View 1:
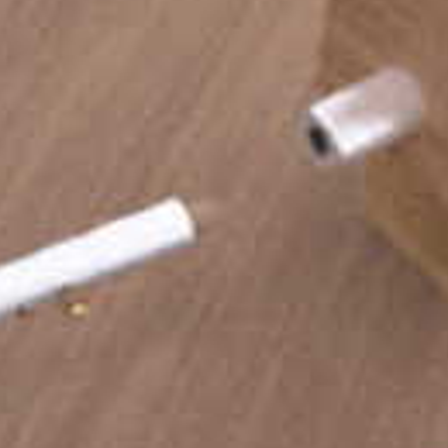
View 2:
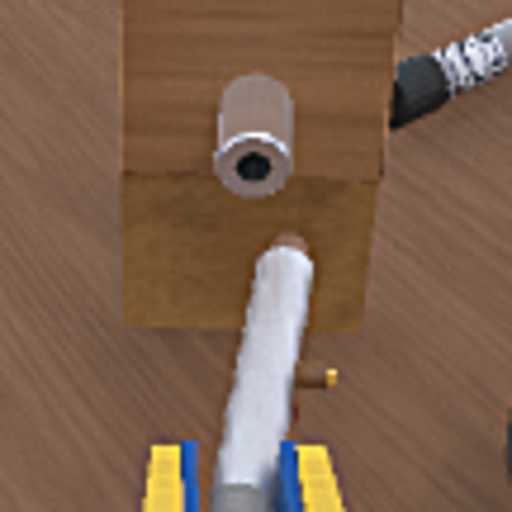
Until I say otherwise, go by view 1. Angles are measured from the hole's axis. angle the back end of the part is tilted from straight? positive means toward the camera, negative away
-3°

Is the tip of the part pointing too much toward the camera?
Yes

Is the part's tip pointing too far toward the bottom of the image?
Yes

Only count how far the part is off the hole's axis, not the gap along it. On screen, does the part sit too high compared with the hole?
No

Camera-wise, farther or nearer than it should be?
Nearer
